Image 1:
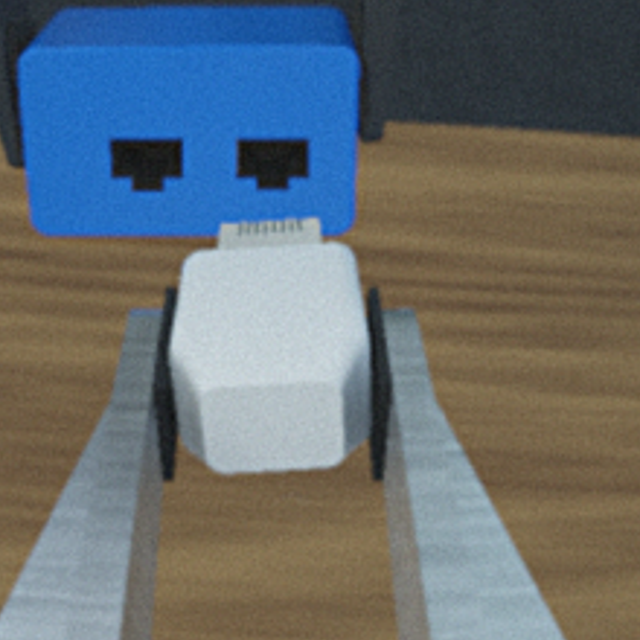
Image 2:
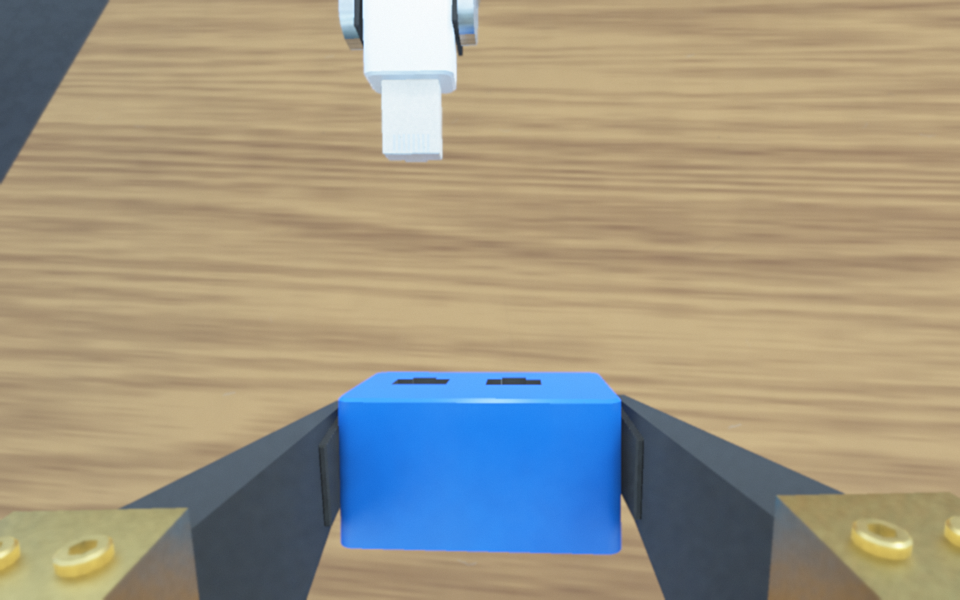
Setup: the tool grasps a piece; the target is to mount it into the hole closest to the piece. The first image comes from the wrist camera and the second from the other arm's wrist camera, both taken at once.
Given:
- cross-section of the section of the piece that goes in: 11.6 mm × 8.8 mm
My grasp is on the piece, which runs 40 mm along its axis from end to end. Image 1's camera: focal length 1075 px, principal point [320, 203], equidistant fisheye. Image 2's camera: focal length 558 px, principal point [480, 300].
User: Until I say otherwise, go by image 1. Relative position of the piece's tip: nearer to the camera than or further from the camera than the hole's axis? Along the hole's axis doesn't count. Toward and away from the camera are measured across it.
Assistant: Nearer

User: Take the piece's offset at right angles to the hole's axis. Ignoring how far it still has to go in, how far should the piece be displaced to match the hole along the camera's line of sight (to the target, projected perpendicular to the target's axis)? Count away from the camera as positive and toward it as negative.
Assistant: +7 mm

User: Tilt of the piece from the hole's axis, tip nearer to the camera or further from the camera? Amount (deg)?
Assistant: Further, 1 degree

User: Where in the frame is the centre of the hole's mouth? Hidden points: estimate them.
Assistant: [272, 158]

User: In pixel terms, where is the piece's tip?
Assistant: [271, 245]

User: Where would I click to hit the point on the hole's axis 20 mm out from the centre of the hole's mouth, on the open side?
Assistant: [272, 205]

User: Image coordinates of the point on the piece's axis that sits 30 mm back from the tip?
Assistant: [272, 372]

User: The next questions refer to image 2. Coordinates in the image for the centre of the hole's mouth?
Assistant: [421, 381]

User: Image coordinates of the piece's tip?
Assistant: [413, 157]

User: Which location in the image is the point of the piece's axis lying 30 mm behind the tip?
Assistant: [410, 11]

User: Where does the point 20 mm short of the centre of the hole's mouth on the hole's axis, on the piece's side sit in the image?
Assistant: [420, 293]

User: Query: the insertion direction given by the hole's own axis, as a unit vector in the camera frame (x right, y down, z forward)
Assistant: [0.01, 1.00, 0.03]

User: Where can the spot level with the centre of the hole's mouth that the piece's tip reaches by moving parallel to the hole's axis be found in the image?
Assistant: [416, 387]

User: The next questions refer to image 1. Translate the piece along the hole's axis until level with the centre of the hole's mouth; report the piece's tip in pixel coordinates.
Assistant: [271, 118]

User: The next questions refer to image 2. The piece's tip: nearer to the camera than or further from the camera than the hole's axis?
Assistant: Nearer

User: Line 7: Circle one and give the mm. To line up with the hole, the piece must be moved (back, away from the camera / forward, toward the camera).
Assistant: Back, away from the camera, 7 mm
